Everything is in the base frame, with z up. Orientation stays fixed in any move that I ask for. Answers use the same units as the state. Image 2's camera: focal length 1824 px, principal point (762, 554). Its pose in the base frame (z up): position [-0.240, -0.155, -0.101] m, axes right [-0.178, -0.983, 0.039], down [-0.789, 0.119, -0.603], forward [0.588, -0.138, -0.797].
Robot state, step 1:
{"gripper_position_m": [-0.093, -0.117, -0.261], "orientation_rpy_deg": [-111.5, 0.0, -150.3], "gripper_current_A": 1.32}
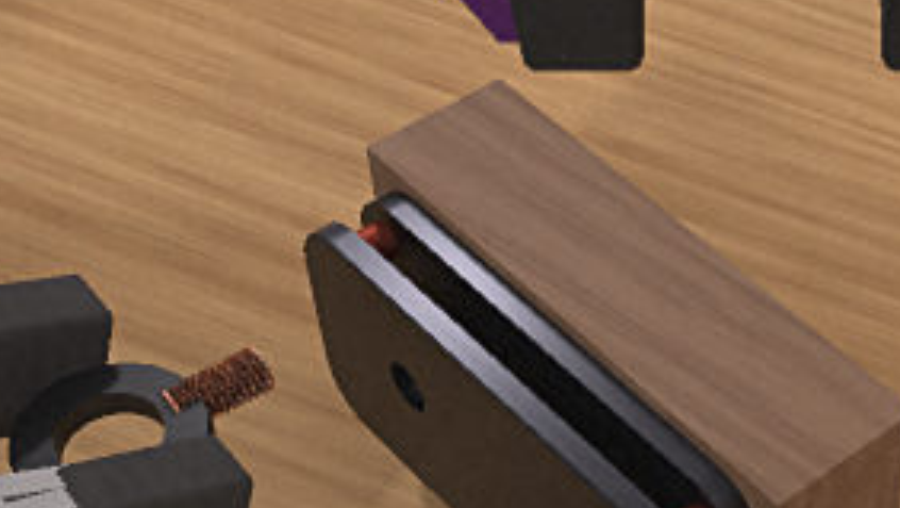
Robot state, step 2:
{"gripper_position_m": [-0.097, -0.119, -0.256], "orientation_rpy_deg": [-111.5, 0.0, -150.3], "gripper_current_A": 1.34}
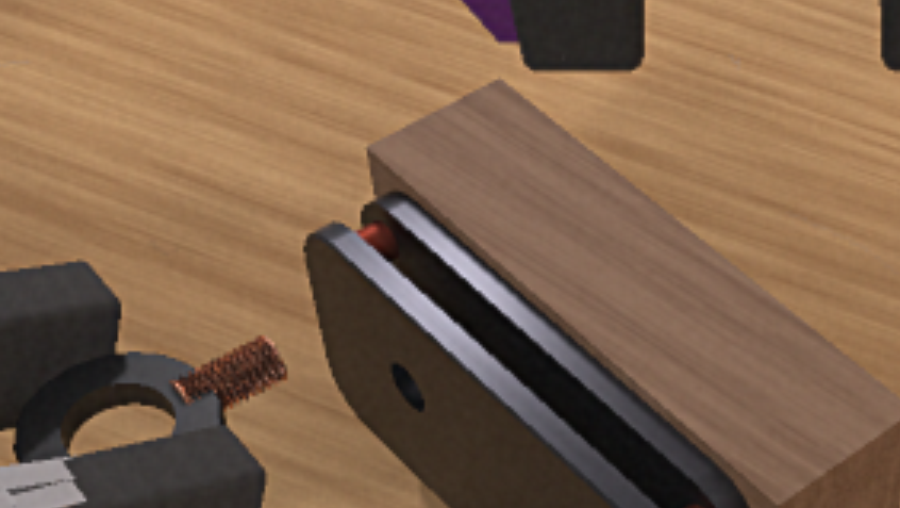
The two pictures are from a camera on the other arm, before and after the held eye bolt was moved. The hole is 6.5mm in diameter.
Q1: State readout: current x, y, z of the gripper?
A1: [-0.097, -0.119, -0.256]

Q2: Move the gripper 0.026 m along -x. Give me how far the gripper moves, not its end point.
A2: [-0.026, 0.000, 0.000]

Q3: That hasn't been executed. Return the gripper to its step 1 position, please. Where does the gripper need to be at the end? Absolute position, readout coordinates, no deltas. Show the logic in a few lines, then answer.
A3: Now at [-0.097, -0.119, -0.256]
Move by [0.004, 0.002, -0.005]
x: -0.097 + 0.004 = -0.093
y: -0.119 + 0.002 = -0.117
z: -0.256 - 0.005 = -0.261
Answer: [-0.093, -0.117, -0.261]

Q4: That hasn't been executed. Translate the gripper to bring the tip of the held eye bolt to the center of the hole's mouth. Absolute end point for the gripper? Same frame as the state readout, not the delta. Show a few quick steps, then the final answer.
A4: Now at [-0.097, -0.119, -0.256]
Move by [-0.004, -0.014, -0.003]
x: -0.097 - 0.004 = -0.101
y: -0.119 - 0.014 = -0.133
z: -0.256 - 0.003 = -0.259
Answer: [-0.101, -0.133, -0.259]
